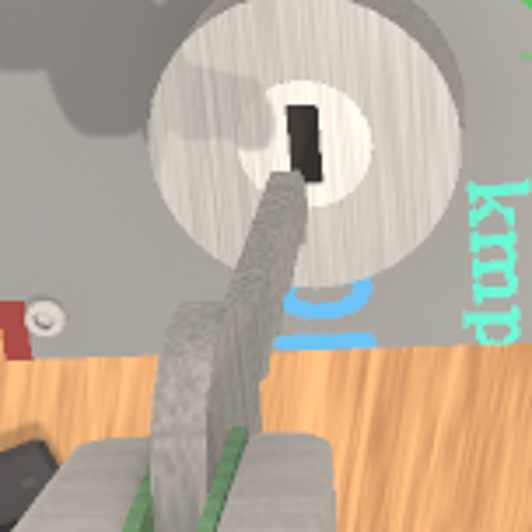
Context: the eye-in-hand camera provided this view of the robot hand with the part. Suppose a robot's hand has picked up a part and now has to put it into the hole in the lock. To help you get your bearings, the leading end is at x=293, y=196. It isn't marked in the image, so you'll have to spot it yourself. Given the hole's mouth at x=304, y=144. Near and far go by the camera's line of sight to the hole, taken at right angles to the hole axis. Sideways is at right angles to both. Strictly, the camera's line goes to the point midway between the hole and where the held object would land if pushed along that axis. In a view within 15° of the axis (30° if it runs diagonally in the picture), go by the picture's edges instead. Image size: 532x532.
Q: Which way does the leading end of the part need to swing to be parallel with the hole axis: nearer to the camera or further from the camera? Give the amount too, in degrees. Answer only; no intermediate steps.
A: further, 2°
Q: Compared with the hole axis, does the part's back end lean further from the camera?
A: yes
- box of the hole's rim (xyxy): [285, 104, 323, 183]
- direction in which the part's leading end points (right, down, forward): [0.01, -0.34, 0.94]
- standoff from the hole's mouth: 16.0 mm
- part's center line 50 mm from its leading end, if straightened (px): x=192, y=476
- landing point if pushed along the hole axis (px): x=313, y=139
